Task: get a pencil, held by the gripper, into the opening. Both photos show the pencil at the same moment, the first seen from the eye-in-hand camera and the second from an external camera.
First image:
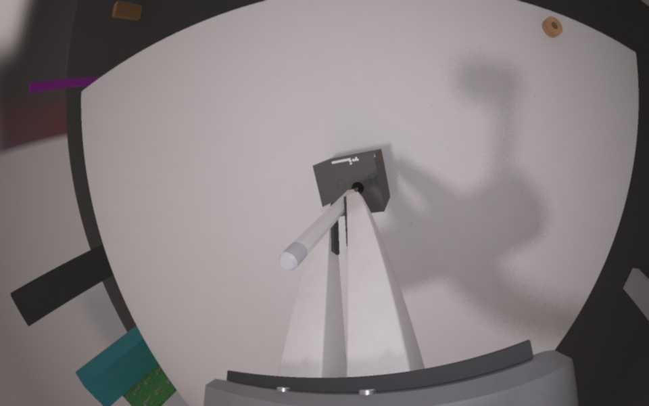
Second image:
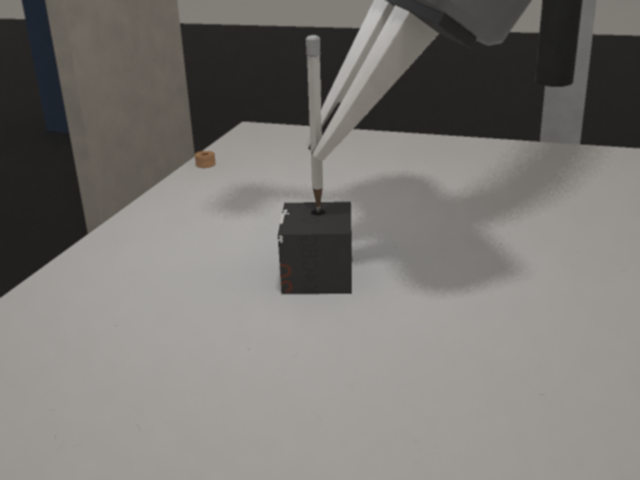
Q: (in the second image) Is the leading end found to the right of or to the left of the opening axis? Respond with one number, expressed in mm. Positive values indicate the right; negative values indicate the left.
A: 0.1
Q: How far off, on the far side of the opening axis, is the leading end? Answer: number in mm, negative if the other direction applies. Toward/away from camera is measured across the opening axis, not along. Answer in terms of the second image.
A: -0.3
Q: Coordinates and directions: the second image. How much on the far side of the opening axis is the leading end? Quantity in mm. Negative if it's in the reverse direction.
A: -0.3
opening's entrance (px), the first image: (357, 188)
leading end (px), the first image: (357, 188)
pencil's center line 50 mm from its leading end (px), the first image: (334, 213)
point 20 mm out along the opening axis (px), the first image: (350, 195)
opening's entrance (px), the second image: (318, 212)
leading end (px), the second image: (318, 212)
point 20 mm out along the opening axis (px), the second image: (317, 180)
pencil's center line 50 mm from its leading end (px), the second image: (315, 128)
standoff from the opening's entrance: 0.2 mm
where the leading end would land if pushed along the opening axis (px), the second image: (318, 212)
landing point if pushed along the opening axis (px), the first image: (357, 188)
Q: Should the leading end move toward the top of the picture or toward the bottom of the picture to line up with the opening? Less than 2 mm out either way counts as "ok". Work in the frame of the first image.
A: ok
